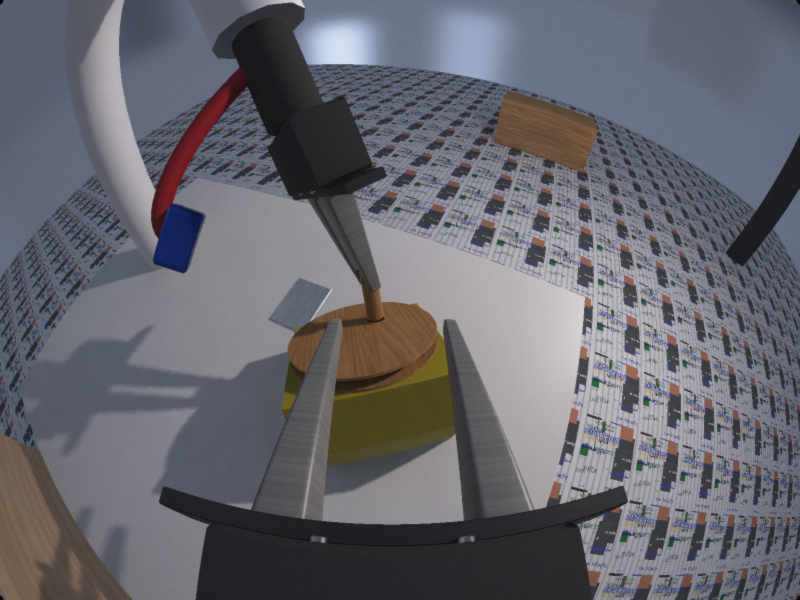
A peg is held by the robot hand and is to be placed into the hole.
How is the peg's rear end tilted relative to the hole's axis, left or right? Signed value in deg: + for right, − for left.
0
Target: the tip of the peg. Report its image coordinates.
(375, 319)
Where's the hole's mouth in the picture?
(375, 318)
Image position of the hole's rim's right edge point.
(384, 317)
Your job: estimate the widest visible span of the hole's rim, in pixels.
17
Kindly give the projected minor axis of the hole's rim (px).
7
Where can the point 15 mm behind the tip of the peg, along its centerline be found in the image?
(372, 301)
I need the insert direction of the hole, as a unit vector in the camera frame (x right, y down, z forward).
[0.12, 0.92, 0.38]
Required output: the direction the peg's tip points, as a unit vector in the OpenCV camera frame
[0.12, 0.92, 0.38]
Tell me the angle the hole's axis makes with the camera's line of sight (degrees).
65
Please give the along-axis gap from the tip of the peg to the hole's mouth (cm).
0.06
